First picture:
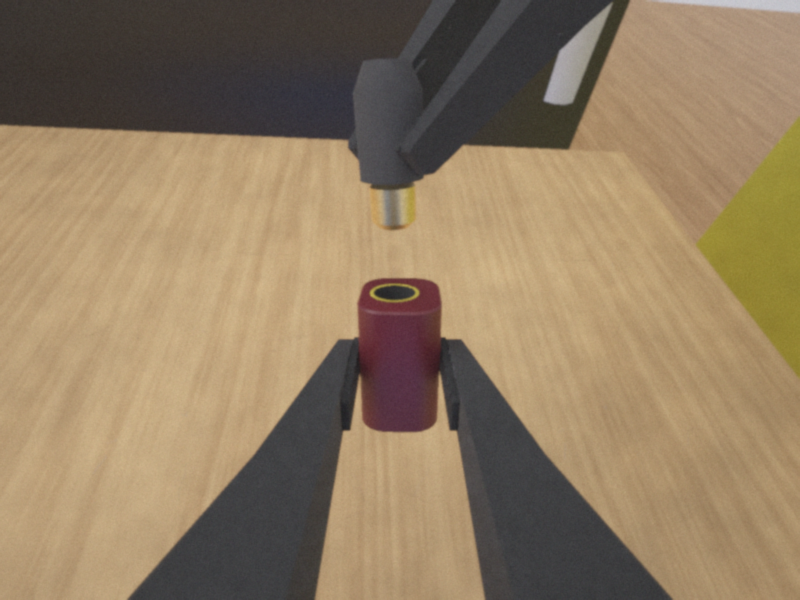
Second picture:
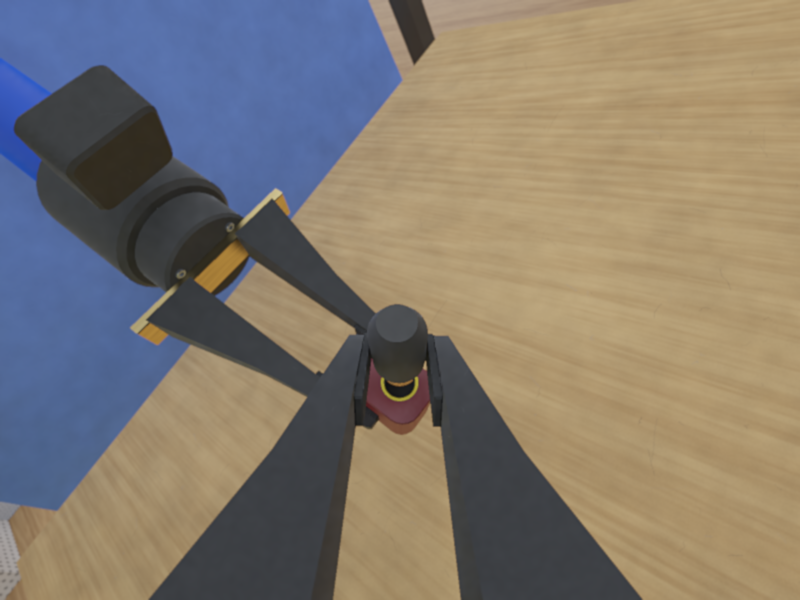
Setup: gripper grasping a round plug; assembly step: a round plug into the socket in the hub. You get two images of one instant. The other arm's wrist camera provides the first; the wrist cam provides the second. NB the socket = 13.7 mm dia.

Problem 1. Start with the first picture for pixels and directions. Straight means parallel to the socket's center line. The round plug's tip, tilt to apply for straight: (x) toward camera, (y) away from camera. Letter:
x
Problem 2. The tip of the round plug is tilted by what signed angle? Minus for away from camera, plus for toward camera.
-3°
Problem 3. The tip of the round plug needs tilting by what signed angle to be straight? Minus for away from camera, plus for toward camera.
+3°
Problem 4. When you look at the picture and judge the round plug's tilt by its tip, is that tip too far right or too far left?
The tip is too far right.
